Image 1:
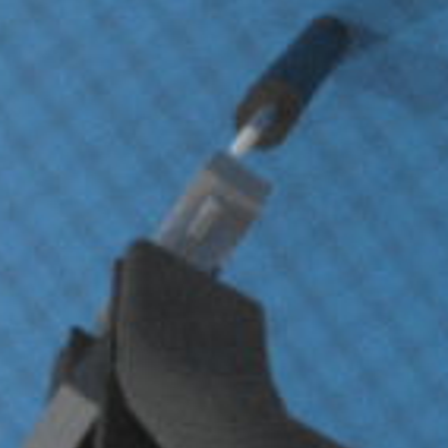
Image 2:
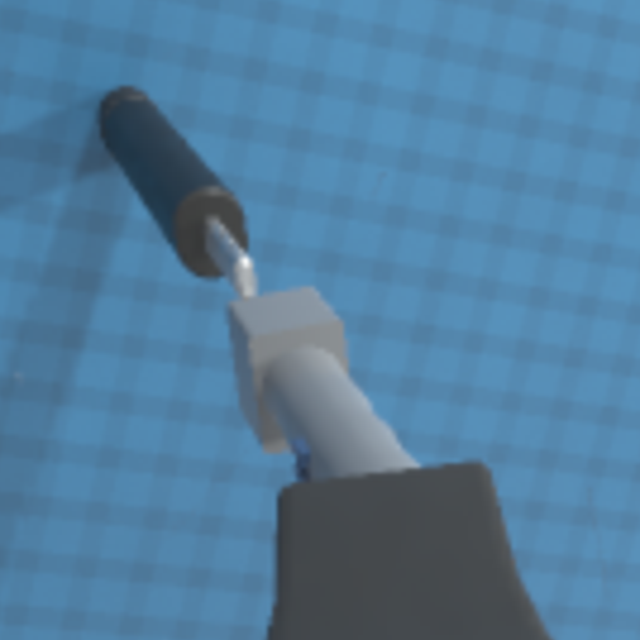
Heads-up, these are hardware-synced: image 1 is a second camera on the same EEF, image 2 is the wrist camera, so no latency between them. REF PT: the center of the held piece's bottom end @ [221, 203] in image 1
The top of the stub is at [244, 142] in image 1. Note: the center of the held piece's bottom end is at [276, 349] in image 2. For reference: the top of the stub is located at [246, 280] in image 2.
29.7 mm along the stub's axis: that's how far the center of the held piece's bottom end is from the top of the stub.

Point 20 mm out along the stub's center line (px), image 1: [222, 170]
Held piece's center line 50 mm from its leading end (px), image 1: [144, 310]
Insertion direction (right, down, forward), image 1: [0.15, -0.24, 0.96]
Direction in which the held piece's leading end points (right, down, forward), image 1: [0.15, -0.24, 0.96]
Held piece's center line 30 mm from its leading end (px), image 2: [348, 453]
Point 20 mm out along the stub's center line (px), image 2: [282, 328]
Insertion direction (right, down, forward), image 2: [-0.30, -0.23, 0.93]
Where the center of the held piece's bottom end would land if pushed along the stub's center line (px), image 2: [223, 274]
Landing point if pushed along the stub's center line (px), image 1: [254, 158]

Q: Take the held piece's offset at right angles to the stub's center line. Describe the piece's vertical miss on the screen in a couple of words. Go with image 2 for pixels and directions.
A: Too far up

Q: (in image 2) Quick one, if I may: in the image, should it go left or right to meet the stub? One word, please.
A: right

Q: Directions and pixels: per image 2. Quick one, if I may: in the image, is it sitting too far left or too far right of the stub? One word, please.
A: left
